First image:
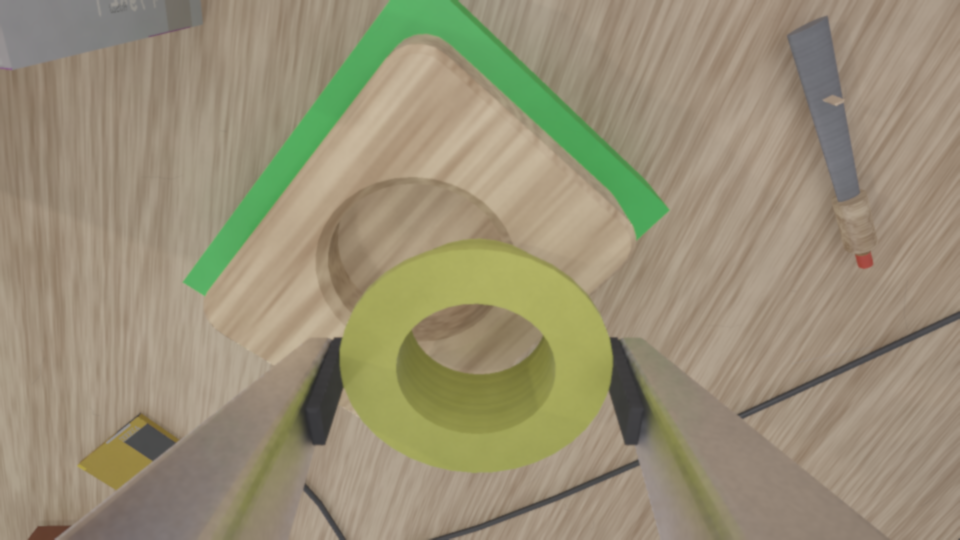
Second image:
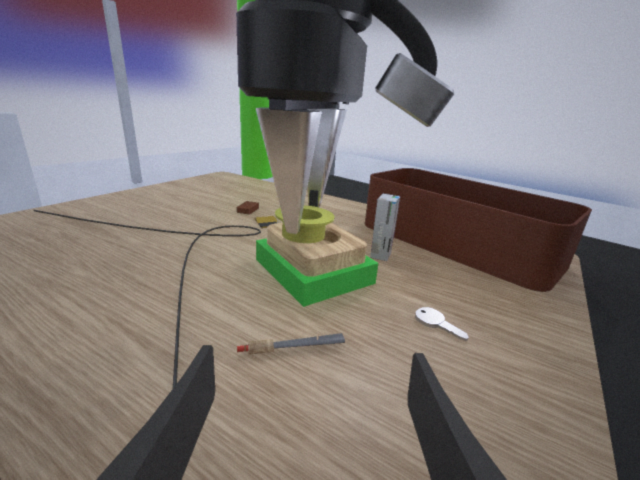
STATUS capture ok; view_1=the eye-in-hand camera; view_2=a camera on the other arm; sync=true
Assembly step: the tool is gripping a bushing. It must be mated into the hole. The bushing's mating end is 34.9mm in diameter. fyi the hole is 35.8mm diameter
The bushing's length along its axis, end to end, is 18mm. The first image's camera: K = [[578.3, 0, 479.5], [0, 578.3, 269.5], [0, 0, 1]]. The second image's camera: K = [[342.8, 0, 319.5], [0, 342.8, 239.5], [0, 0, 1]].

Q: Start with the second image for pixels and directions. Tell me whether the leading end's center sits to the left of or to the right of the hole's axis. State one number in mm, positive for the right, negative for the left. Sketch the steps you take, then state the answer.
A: Leading end at [303, 235], hole at [317, 234]
Gap along the axis ≈ 2.9 mm
Pushed straight in, it lands at [303, 238]
Its miss has a component of 14.2 px to the left
Scale that way ≈ 1.21 px/mm
Offset = 14.2 / 1.21 = 11.7 mm
Final answer: -11.7
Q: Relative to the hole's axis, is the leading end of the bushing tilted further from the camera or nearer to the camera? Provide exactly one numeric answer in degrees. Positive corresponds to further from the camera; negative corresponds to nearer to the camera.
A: -2
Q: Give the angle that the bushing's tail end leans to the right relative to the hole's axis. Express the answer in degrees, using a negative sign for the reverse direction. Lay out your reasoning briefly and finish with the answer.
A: Leading end at [303, 235]
10 mm back along its center line: [304, 223]
If it were straight, that would be at [303, 223]
The difference has a component of 0.4 px to the right
At about 1.25 px/mm, that's 0.4 / 1.25 = 0.3 mm
Its tail end leans asin(0.3 / 10) = 2° that way, so its leading end points to the left
Final answer: 2
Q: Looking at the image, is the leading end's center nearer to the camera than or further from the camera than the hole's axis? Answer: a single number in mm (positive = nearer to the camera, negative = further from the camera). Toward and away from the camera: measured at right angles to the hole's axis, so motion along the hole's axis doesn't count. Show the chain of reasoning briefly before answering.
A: The second image: leading end at [303, 235], hole at [317, 234]
The first image: leading end at [477, 318], hole at [416, 273]
Let g be the gap along the axis, d the offset away from the second image's camera, and s the offset to the right in the second image
s ≈ -11.8 mm
In the second image it looks -1.0 mm out along the axis: 0.92 g + 0.38 d + 0.01 s = -1.0
In the first image it looks 13.5 mm across the axis (right is positive): -0.89 d - 0.45 s = 13.5
Solving: g = 2.8 mm, d = -9.2 mm
Final answer: 9.2
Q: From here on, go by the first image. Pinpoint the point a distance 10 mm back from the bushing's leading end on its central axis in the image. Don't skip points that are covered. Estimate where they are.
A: [476, 346]
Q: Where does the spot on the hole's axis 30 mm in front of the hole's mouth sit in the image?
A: [401, 366]
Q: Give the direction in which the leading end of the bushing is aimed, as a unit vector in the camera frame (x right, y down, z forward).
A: [0.02, -0.45, 0.89]
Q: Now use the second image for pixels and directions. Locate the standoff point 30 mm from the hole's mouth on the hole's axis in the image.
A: [319, 200]
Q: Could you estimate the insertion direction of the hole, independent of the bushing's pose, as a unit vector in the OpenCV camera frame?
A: [-0.06, 0.92, 0.40]
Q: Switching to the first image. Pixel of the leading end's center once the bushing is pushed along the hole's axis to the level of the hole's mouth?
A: [477, 310]
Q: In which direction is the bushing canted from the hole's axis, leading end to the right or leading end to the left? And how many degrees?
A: 2 deg right
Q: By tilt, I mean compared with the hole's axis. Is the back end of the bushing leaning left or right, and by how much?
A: Left, 2°
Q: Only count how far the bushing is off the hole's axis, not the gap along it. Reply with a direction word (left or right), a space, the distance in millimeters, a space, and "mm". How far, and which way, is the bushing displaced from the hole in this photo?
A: right 12.7 mm
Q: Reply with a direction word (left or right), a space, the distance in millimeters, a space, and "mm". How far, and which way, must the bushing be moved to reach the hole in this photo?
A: left 12.7 mm
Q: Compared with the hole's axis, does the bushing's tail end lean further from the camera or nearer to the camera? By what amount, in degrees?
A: 1 deg nearer
